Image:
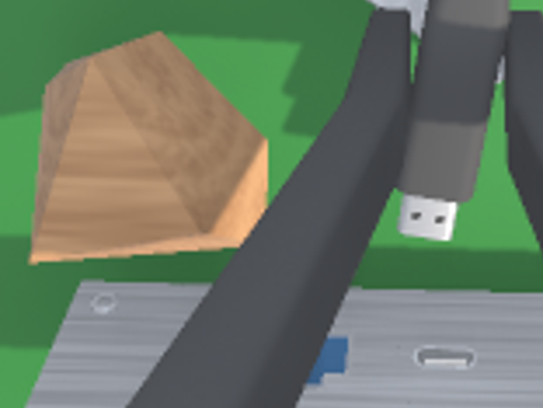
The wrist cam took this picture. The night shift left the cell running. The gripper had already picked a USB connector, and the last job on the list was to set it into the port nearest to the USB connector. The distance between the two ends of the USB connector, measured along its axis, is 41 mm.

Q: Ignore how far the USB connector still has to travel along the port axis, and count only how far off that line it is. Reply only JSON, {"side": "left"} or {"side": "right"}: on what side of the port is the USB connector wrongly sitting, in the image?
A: {"side": "left"}

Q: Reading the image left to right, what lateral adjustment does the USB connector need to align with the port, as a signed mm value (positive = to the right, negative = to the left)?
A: +4.4 mm

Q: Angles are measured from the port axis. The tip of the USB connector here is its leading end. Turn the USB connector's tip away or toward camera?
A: away

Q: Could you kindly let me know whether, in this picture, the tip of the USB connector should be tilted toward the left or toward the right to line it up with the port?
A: The tip should be tilted toward the right.

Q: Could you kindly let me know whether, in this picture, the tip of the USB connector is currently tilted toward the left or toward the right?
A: The tip is tilted toward the left.

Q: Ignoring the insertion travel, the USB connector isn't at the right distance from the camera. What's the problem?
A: It's too far from the camera.
